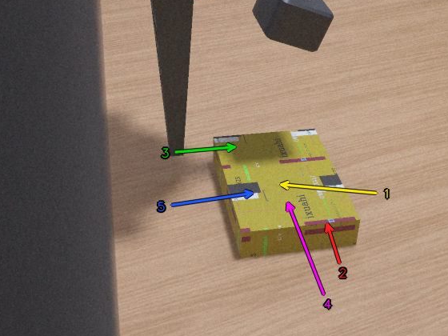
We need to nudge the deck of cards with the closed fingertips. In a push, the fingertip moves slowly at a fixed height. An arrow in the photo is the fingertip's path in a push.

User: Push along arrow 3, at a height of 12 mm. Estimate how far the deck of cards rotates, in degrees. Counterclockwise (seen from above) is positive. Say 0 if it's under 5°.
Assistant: -13

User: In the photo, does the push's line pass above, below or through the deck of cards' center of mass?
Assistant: Above it

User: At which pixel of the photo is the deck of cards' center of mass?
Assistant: (280, 187)

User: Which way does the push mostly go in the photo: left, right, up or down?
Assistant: right

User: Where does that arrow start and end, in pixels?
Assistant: From (175, 152) to (234, 147)
